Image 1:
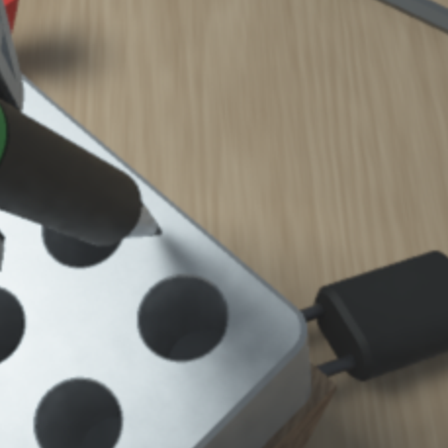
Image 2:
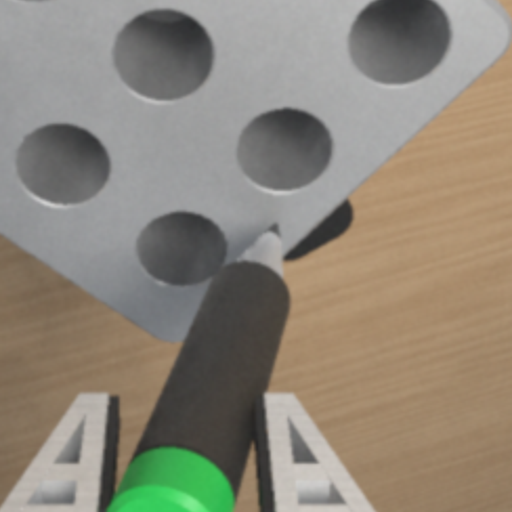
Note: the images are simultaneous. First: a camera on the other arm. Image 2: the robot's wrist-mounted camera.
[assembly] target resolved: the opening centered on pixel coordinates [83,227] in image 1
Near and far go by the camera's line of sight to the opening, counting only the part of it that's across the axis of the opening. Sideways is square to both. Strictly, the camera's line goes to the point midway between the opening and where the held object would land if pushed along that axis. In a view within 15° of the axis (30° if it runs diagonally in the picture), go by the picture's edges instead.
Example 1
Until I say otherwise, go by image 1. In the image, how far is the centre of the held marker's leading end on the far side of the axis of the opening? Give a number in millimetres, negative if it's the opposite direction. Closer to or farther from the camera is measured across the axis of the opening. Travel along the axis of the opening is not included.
-9.9
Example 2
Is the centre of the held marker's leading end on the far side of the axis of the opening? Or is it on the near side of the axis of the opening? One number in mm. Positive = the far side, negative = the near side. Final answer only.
-9.9
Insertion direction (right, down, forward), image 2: [0.00, -0.49, 0.87]
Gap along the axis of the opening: 0.4 mm
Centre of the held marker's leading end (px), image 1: [159, 232]
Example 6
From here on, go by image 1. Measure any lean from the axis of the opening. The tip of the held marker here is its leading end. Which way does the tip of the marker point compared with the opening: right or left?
Right
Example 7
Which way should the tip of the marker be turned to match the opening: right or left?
Left
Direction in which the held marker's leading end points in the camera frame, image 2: [0.22, -0.34, 0.91]
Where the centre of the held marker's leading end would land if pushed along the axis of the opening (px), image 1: [159, 232]
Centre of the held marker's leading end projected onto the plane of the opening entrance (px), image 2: [275, 225]
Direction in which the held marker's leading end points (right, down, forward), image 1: [0.43, 0.07, 0.90]
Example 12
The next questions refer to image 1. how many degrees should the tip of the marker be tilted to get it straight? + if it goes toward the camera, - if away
+7°
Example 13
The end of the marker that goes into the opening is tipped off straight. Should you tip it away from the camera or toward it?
toward
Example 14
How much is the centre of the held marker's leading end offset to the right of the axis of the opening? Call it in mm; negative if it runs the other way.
14.6
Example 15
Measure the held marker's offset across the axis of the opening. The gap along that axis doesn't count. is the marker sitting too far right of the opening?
yes
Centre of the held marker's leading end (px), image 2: [275, 226]
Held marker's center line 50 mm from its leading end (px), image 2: [231, 347]
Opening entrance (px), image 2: [284, 151]
